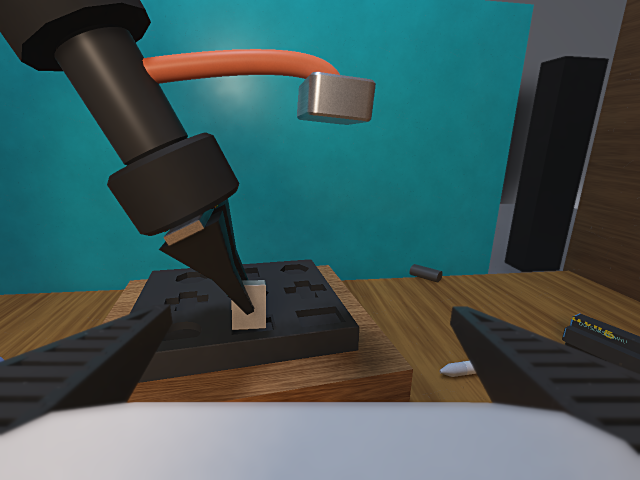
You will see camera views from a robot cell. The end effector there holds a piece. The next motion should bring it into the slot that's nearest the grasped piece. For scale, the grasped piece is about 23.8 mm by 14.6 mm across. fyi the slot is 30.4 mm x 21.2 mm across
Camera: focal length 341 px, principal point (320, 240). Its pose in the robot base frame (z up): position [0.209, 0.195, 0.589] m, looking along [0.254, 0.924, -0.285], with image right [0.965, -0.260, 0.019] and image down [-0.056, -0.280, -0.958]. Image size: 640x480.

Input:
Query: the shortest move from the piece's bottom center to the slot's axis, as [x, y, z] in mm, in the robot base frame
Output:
[3.8, 13.3, 0.0]
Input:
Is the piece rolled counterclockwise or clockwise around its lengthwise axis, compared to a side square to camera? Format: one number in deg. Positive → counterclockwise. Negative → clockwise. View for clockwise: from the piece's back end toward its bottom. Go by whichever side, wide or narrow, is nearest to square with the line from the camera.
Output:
-1
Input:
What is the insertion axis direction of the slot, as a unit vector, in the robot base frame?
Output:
[0.00, 0.00, -1.00]
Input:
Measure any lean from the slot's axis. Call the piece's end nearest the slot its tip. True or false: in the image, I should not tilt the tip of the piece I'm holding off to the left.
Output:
True
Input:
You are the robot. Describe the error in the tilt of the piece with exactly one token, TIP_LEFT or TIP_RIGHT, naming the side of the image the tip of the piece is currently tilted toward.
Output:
TIP_LEFT
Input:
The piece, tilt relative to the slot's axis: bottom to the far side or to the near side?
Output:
near side
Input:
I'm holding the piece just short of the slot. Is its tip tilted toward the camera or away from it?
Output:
Toward the camera.
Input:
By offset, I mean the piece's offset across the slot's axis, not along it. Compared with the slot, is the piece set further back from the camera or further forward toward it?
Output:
Further forward
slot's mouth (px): (253, 323)
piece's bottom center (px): (249, 325)
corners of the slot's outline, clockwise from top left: (232, 319), (270, 315), (274, 328), (233, 333)
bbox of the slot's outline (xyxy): [232, 315, 274, 333]
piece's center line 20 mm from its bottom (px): (249, 299)
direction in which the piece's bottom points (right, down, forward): [-0.02, 0.99, 0.12]
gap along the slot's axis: 6.7 mm
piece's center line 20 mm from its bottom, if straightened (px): (248, 301)
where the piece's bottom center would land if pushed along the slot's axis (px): (249, 333)
